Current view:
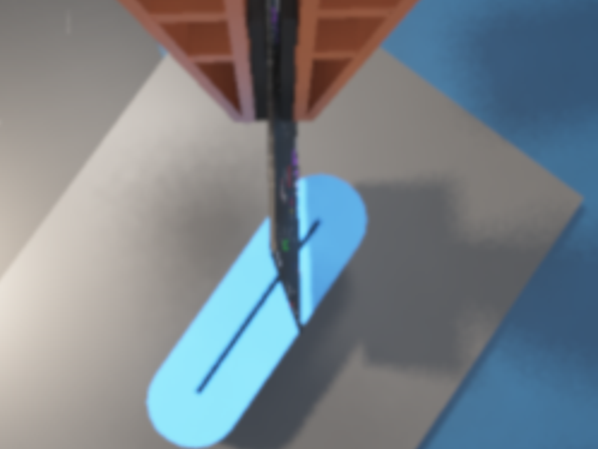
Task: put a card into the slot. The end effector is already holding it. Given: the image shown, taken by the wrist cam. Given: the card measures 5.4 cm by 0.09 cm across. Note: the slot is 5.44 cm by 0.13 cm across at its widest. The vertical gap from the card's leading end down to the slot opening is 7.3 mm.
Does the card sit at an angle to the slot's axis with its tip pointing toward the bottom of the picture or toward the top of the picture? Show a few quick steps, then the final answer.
Tip at (298, 226)
50 mm back along its center line: (285, 156)
If it were straight, that would be at (335, 180)
The difference has a component of 24.7 px toward the top of the picture
At about 5.3 px/mm, that's 24.7 / 5.3 = 4.7 mm
Its rear end leans asin(4.7 / 50) = 5° that way, so its tip points toward the bottom of the picture
=> down

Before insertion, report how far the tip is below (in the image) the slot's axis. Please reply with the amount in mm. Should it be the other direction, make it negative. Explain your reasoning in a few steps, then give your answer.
Tip at (298, 226), slot at (259, 305)
Gap along the axis ≈ 7.3 mm
Pushed straight in, it lands at (294, 231)
Its miss has a component of 74.9 px toward the top of the picture
Scale that way ≈ 3.86 px/mm
Offset = 74.9 / 3.86 = 19.4 mm
=> -19.4

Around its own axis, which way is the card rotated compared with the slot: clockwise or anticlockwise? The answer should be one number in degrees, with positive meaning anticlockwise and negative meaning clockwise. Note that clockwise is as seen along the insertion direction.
36

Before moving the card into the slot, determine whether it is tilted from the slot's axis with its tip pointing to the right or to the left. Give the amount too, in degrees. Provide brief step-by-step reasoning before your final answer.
Tip at (298, 226)
50 mm back along its center line: (285, 156)
If it were straight, that would be at (335, 180)
The difference has a component of 48.9 px to the left
At about 5.29 px/mm, that's 48.9 / 5.29 = 9.2 mm
Its rear end leans asin(9.2 / 50) = 11° that way, so its tip points to the right
=> right, 11°
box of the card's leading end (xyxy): [294, 128, 302, 327]
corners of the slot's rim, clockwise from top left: (315, 222), (319, 225), (202, 391), (198, 388)
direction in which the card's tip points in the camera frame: [0.09, 0.13, 0.99]
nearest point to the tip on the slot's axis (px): (262, 303)
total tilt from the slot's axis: 12°
